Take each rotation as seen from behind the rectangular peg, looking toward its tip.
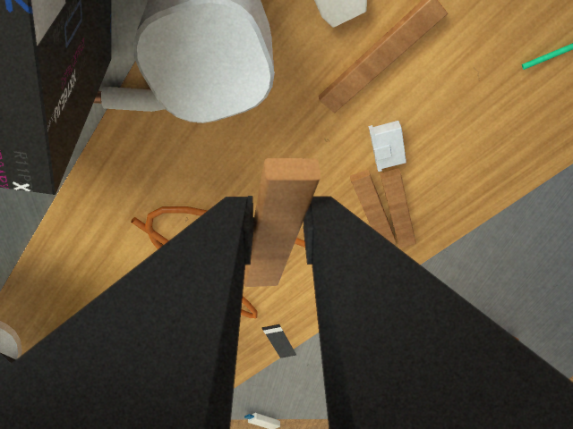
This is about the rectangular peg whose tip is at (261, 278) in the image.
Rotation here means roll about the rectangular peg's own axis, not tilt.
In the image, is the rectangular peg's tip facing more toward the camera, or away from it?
away

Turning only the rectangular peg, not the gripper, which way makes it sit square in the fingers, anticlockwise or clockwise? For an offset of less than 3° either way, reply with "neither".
clockwise
